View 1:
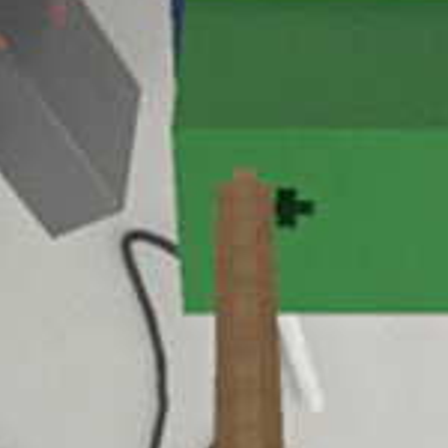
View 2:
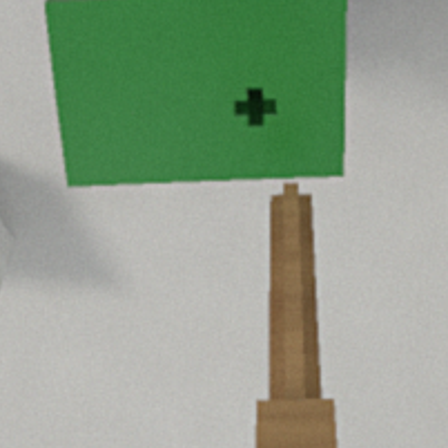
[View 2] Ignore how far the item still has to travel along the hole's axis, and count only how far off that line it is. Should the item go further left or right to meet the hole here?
left
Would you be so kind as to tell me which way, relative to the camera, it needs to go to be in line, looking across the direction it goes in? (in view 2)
Toward the camera
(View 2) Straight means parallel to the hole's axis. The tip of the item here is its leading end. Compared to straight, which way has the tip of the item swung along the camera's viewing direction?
Toward the camera
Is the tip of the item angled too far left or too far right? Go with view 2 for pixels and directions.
Too far right
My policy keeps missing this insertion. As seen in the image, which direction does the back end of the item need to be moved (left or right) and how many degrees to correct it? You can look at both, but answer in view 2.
Right, 2 degrees
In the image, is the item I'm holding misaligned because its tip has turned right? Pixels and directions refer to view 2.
Yes
